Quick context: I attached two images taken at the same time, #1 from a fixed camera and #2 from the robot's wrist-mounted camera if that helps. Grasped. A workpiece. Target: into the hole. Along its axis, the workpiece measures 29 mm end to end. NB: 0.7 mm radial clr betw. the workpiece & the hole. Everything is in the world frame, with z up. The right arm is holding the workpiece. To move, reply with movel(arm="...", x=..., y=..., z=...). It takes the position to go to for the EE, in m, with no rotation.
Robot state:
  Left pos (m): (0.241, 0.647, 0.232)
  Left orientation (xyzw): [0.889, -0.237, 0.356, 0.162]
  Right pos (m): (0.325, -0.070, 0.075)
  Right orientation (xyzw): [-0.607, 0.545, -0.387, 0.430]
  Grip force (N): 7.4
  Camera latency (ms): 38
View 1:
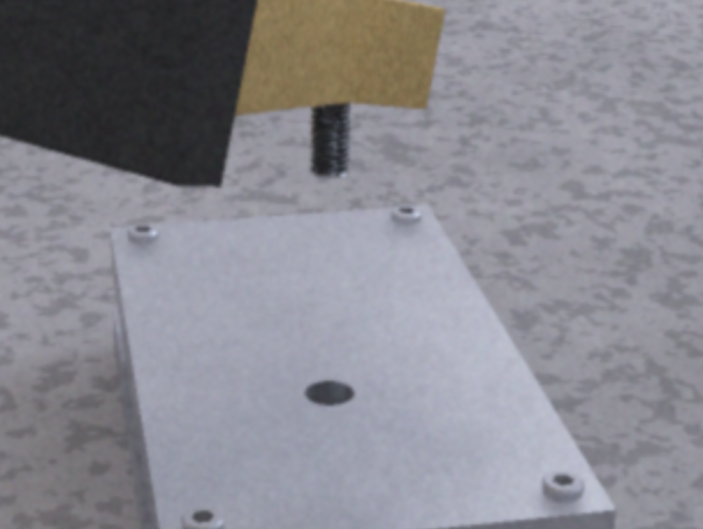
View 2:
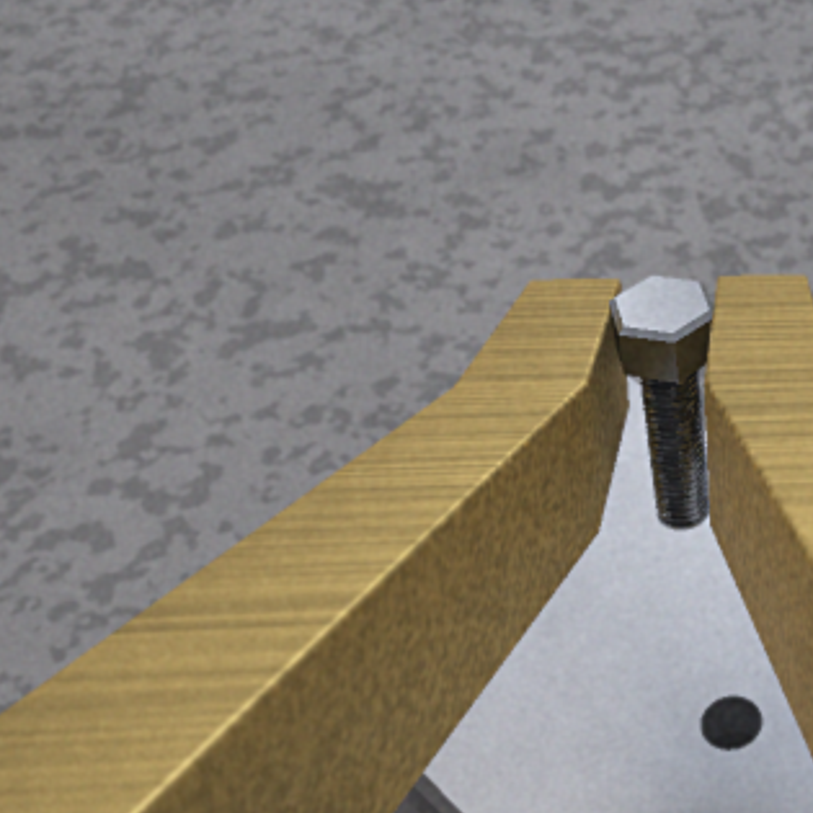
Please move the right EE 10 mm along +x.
movel(arm="right", x=0.335, y=-0.070, z=0.075)
